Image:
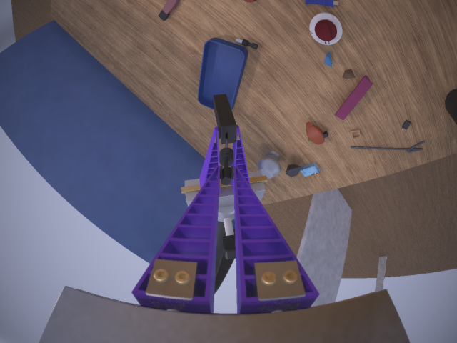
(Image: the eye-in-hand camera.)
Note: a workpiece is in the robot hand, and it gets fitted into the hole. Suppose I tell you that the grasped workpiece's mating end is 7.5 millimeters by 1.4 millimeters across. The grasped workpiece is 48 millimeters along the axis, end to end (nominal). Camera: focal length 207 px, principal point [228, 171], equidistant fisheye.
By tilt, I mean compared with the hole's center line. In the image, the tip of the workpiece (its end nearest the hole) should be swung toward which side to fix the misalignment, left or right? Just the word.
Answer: left
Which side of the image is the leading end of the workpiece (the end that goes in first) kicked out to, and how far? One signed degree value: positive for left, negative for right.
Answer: -10°
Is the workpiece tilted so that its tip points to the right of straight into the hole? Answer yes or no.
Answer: yes
